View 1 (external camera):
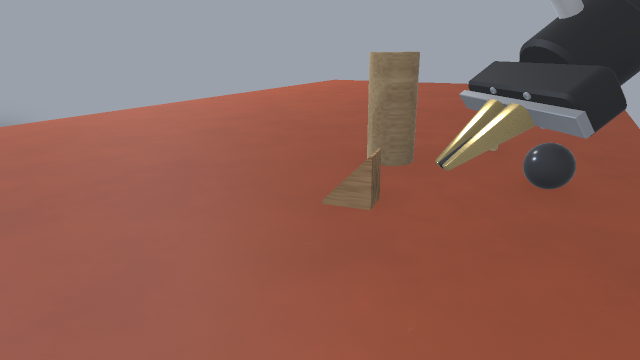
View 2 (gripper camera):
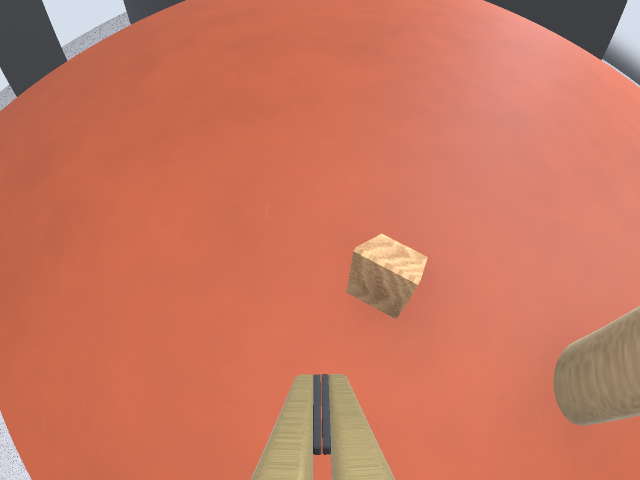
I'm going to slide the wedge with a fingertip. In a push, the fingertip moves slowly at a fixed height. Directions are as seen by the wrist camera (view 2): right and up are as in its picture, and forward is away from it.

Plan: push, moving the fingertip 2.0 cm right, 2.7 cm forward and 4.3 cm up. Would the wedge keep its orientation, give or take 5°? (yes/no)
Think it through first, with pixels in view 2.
The push goes from (321, 377) to (372, 241).
In view 2, it goes mostly up.
The center of mass is at (388, 271). Projected to the push's height, it's at (397, 249).
The push's line passes left of the center of mass.
Pushing up, left of the center of mass, turns it clockwise.
Answer: no
